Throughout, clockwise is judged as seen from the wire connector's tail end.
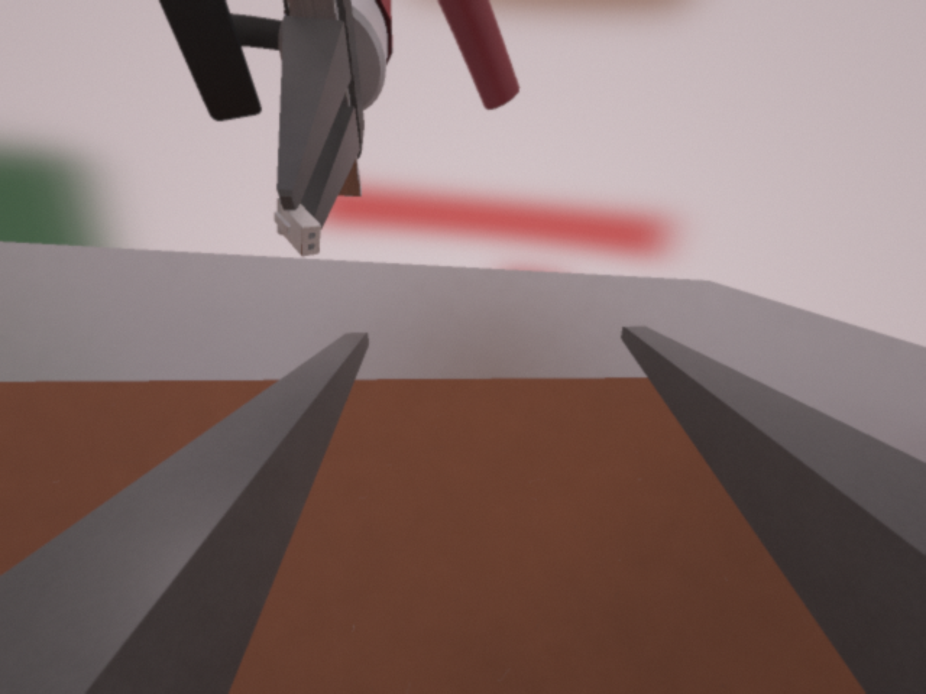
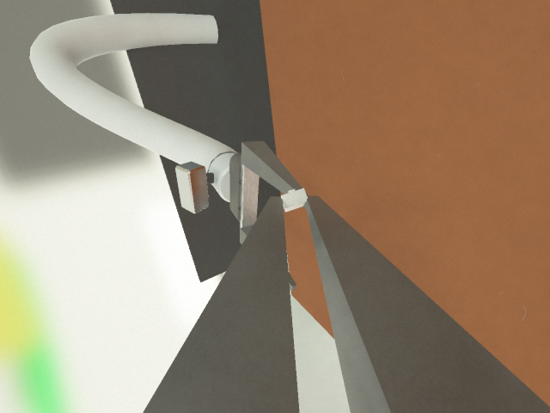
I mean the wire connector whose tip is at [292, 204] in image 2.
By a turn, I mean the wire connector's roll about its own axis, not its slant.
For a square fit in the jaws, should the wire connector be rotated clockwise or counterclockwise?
clockwise
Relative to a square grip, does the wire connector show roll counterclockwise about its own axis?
yes
